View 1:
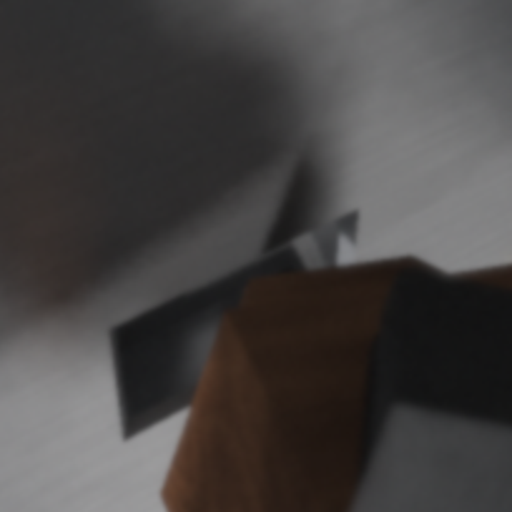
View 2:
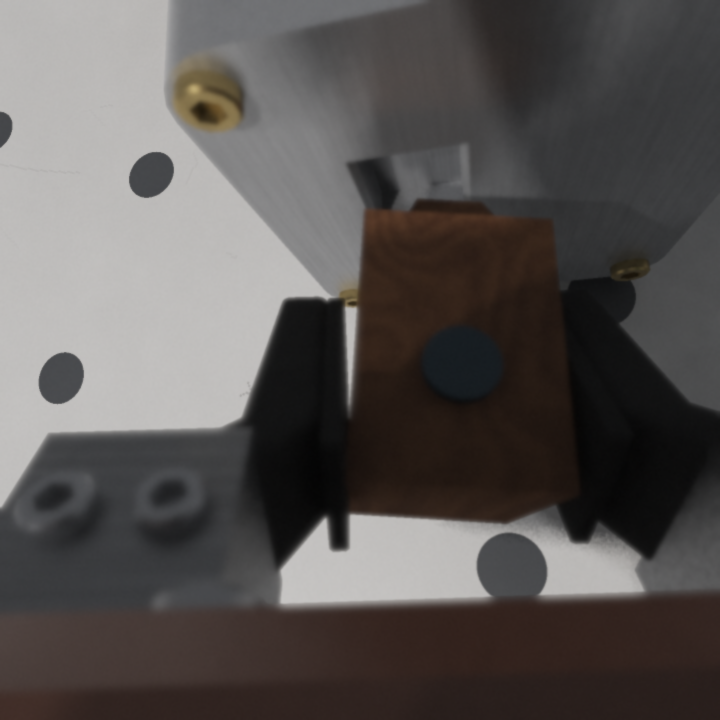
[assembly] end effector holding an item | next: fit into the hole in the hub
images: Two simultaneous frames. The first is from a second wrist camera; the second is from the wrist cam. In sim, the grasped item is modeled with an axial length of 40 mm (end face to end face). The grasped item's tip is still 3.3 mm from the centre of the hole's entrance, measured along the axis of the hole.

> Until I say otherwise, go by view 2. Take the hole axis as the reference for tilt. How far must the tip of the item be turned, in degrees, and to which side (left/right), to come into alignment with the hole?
4 degrees, left

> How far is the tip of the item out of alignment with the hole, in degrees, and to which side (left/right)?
4 degrees, right

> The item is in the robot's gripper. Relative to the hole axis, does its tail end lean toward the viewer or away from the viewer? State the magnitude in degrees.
12° toward

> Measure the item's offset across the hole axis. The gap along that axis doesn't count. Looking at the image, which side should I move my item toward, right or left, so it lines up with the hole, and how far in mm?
Left, 3.4 mm

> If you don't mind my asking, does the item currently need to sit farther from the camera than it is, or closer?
closer

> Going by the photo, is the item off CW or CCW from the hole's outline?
It's off 13° CW.
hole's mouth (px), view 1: x=241, y=325
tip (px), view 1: x=318, y=302
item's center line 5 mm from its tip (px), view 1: x=343, y=350
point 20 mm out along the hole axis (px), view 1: x=390, y=502
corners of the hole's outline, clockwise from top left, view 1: x=122, y=331, x=348, y=221, x=339, y=319, x=133, y=429
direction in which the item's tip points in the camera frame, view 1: [-0.47, -0.75, 0.46]
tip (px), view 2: x=441, y=231
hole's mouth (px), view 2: x=416, y=197
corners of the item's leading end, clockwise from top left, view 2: x=417, y=198, x=481, y=201, x=462, y=260, x=408, y=257
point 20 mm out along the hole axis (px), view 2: x=424, y=334
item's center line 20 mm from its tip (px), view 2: x=441, y=355
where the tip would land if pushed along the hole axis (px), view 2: x=440, y=211
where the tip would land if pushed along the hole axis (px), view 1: x=294, y=275

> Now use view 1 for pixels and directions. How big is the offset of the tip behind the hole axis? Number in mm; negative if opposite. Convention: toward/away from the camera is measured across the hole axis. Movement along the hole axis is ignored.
-0.7

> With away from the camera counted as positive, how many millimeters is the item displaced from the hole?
-0.7 mm
